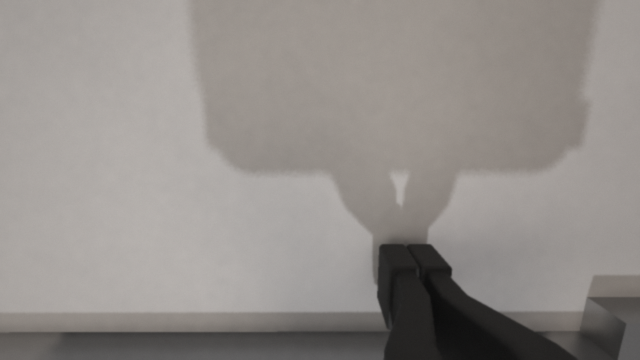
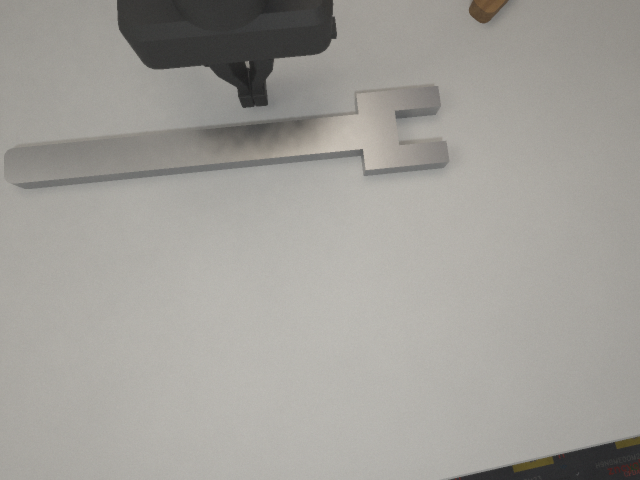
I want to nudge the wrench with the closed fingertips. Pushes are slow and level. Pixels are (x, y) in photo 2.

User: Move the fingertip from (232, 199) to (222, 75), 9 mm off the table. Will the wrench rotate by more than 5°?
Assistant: Yes
